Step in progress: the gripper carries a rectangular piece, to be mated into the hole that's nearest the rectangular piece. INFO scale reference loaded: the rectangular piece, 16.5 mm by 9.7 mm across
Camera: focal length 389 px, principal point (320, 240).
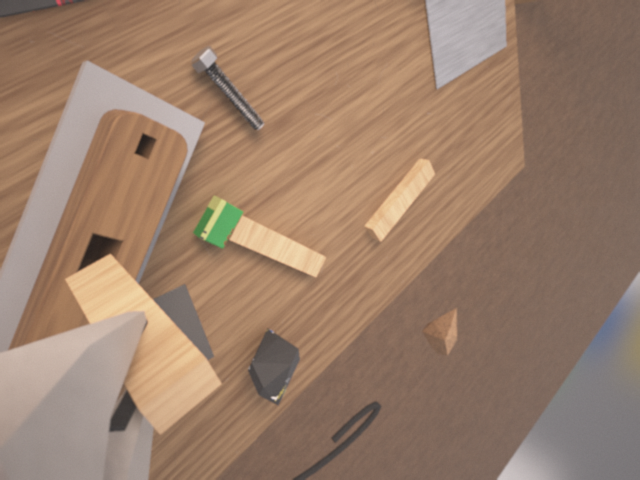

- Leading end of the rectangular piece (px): (95, 276)
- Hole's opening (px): (100, 258)
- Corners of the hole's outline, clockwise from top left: (93, 233), (123, 241), (107, 281), (76, 275)
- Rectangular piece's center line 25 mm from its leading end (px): (115, 303)
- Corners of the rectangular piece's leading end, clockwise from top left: (65, 279), (110, 254), (123, 273), (80, 299)
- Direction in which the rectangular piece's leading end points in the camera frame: [-0.66, -0.28, 0.70]
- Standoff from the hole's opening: 23.6 mm
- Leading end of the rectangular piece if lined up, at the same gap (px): (111, 278)
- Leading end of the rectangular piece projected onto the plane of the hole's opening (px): (86, 255)
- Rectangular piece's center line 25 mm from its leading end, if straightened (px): (109, 304)

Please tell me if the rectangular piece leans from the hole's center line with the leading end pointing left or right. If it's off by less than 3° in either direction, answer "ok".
Left

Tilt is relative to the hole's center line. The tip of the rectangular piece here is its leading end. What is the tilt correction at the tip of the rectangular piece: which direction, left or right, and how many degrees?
Right, 4.0°

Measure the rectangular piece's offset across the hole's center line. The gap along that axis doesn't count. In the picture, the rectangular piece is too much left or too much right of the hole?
Too much left

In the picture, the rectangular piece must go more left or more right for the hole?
More right

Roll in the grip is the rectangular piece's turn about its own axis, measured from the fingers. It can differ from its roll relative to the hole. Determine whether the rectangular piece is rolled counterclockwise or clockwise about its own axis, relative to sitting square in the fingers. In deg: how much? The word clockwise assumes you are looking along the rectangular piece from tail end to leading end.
16.7° counterclockwise

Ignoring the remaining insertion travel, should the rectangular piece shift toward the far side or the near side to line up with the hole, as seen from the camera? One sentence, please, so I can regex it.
It should shift toward the far side.

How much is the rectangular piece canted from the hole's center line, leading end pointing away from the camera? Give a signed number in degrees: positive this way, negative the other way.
-1.2

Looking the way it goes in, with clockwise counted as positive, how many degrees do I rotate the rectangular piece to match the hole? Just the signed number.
-42.0

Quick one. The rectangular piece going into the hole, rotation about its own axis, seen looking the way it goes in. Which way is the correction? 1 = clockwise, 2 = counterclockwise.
2
